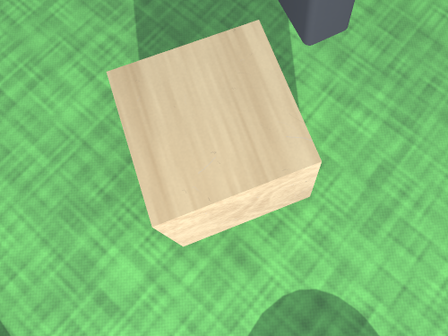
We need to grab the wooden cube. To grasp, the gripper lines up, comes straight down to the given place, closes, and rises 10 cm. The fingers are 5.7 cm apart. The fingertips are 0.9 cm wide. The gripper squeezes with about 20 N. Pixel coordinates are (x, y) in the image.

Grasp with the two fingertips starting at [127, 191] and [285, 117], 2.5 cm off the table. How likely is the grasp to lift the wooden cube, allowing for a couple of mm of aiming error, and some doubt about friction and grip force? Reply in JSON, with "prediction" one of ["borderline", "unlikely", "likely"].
{"prediction": "borderline"}
